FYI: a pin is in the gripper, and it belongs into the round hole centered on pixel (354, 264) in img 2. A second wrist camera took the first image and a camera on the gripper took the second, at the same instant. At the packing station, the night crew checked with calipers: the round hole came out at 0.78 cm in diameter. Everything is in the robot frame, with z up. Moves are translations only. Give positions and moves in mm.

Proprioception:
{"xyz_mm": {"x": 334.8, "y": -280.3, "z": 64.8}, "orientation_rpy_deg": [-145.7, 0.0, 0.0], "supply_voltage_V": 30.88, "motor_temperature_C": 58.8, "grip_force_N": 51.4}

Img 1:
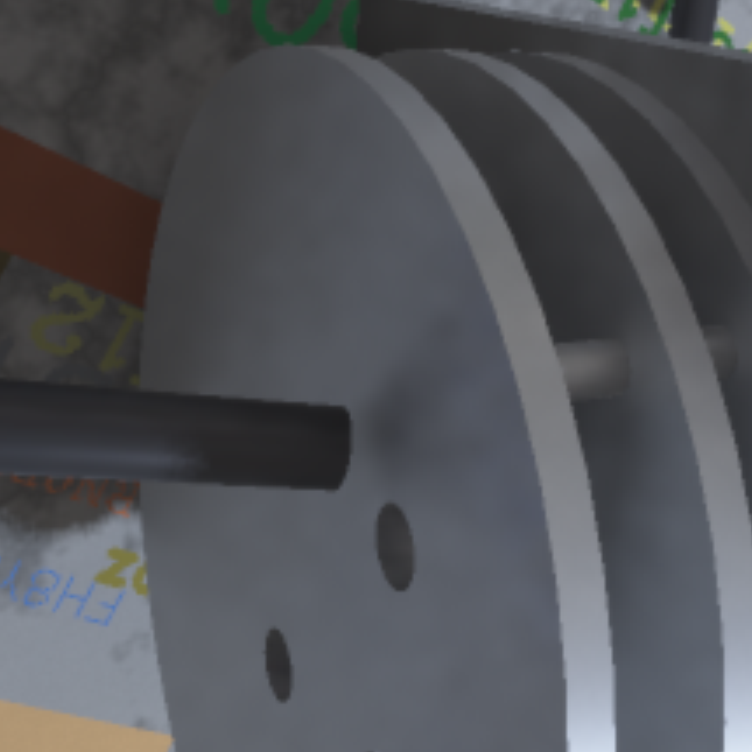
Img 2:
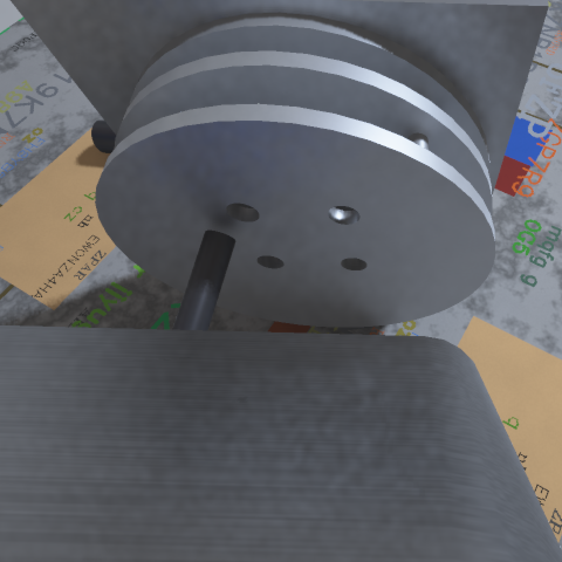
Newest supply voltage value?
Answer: 30.88 V
